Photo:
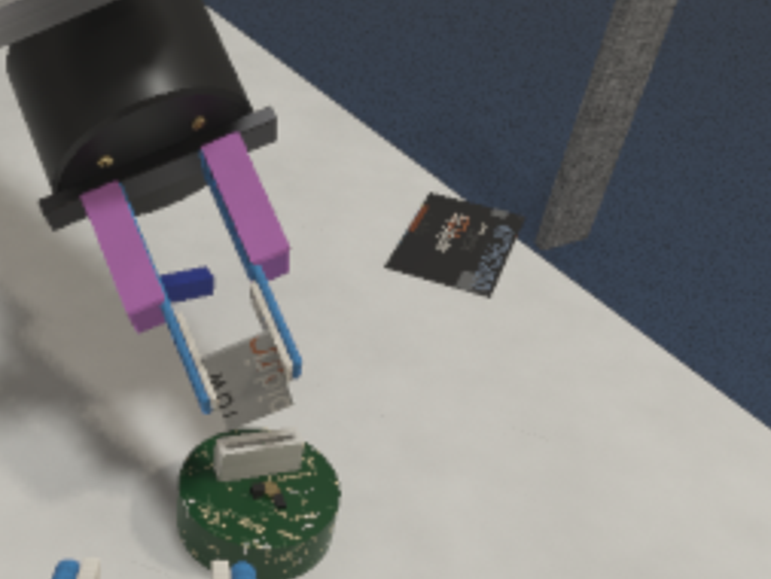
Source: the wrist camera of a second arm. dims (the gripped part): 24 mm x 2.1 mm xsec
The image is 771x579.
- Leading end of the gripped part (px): (260, 416)
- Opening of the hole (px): (260, 440)
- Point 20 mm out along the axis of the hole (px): (265, 398)
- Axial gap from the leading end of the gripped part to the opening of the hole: 11.1 mm
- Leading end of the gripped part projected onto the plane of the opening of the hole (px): (257, 439)
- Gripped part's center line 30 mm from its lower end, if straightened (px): (268, 348)

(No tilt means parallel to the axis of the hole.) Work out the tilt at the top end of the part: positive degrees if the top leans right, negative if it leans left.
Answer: -19°

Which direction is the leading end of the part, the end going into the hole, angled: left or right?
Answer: right

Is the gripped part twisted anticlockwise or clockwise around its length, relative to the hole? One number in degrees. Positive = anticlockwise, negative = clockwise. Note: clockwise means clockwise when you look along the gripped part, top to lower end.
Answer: 0
